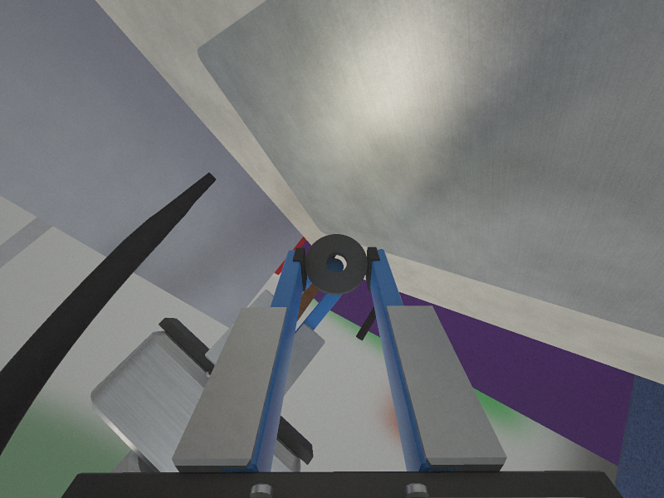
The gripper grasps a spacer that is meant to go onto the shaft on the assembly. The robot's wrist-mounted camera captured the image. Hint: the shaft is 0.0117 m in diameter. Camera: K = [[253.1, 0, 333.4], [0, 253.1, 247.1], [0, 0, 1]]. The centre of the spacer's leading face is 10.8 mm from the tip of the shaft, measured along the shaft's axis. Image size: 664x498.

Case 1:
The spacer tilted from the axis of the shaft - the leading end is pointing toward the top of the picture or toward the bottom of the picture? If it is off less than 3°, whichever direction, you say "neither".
down
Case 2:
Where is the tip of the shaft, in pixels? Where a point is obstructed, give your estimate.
[335, 266]
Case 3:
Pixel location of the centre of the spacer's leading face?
[336, 264]
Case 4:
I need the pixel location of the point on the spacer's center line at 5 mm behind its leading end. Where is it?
[336, 262]
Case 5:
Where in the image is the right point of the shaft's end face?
[343, 266]
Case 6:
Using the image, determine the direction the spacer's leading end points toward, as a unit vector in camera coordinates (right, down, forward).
[0.01, 0.39, 0.92]
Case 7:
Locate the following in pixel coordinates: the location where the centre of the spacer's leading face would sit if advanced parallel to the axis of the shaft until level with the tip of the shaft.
[335, 267]
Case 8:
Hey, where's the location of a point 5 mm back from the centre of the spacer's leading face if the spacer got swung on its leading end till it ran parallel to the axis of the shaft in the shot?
[336, 263]
